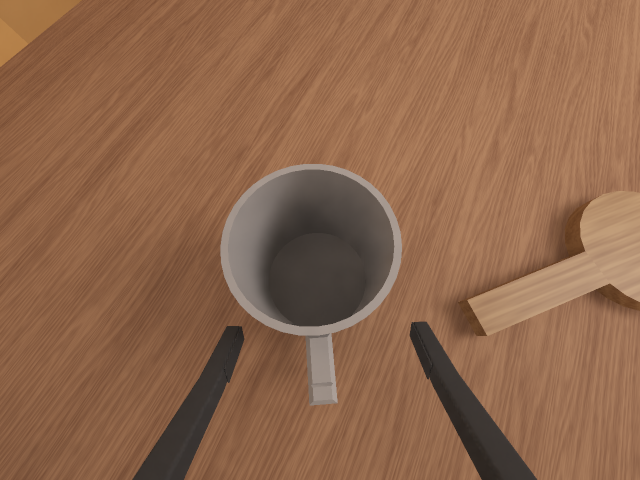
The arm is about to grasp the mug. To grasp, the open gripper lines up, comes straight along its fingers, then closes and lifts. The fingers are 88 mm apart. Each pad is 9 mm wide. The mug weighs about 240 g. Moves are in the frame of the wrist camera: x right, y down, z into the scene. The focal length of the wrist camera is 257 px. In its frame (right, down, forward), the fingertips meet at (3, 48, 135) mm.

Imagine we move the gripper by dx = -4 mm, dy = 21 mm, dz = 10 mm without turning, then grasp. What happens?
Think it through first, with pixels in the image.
Open fingertips: (241, 362) and (396, 359)
Their height above the table: 45 mm
Way in: clear.
The fingers overlap it by 24 mm from their tips.
Width at the pads: 11 mm
Once gripped, the pads press on it head-on.
Weight: about 240 g
Center of mass: (316, 276)
The pads can hold that.
Answer: It's held firmly, and lifts cleanly.

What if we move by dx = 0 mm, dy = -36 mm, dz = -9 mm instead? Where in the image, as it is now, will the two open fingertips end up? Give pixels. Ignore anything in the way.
(237, 267) and (416, 262)

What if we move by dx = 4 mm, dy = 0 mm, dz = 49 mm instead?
(268, 308) and (391, 305)

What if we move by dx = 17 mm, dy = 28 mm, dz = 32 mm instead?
(284, 357) and (419, 354)

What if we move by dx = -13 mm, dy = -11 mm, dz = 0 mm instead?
(218, 312) and (385, 308)

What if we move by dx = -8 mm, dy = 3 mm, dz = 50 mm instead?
(253, 311) and (375, 308)

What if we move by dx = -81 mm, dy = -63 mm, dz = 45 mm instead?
(146, 219) and (271, 215)

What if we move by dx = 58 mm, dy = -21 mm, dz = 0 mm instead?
(352, 293) and (521, 289)
